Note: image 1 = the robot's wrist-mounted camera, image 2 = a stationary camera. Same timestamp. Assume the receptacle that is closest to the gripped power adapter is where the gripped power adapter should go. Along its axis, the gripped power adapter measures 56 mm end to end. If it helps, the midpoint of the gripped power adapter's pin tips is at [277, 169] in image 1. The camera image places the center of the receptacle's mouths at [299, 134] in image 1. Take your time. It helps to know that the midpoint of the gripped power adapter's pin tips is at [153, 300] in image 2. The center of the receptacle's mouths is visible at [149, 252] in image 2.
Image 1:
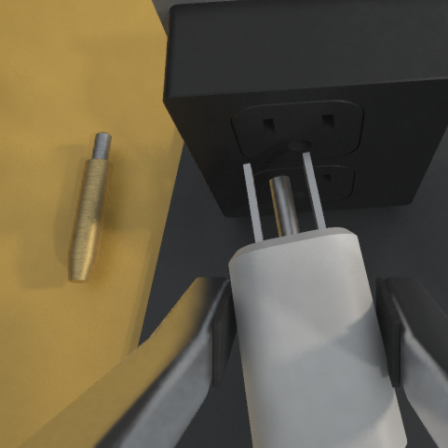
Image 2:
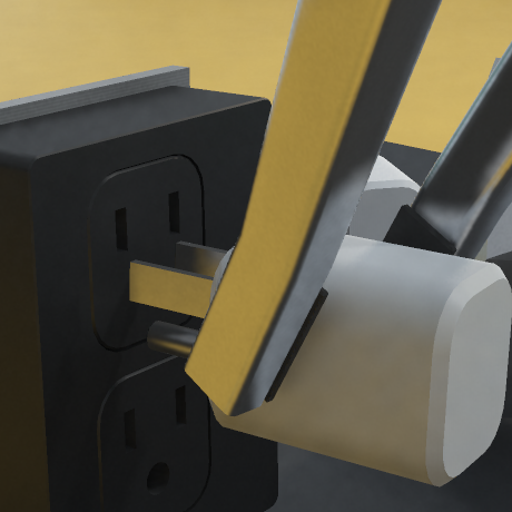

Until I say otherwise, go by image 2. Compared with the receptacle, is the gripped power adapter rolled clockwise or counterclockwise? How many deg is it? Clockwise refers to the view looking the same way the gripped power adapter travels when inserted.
1.4 degrees clockwise
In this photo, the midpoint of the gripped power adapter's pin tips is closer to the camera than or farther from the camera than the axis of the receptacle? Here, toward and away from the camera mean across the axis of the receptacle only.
closer
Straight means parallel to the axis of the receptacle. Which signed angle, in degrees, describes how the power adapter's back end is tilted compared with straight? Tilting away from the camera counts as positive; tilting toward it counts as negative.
+8.2°
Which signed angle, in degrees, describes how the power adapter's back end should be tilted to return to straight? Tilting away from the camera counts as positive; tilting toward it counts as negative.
-8.2°
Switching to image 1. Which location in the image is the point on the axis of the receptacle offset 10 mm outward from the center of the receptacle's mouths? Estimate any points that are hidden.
[301, 177]
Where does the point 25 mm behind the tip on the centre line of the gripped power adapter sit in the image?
[299, 284]
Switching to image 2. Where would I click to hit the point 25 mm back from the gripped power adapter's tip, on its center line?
[288, 332]
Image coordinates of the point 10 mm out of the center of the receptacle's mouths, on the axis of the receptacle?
[195, 262]
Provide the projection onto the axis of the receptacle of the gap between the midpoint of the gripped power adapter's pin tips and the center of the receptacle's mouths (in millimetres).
5.5
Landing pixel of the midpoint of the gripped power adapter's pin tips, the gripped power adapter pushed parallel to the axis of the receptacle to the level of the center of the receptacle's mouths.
[128, 293]
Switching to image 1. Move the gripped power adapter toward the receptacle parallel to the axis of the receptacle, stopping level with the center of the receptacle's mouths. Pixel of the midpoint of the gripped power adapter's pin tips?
[276, 146]
